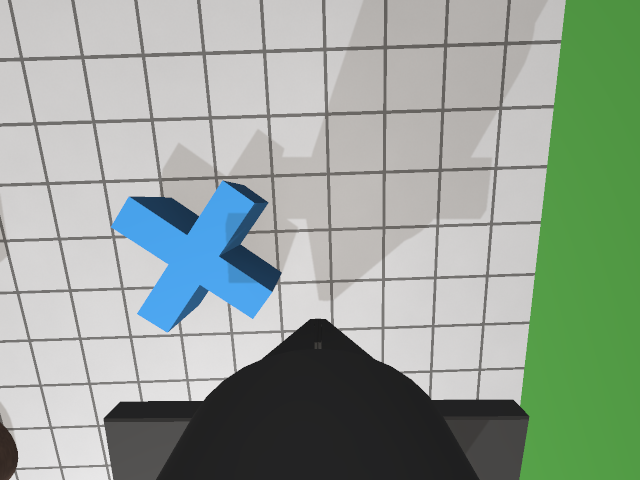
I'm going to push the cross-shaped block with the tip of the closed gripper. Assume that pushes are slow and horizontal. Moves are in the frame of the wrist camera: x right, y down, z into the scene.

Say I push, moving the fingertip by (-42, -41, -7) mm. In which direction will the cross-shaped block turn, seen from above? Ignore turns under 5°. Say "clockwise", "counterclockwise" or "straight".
counterclockwise
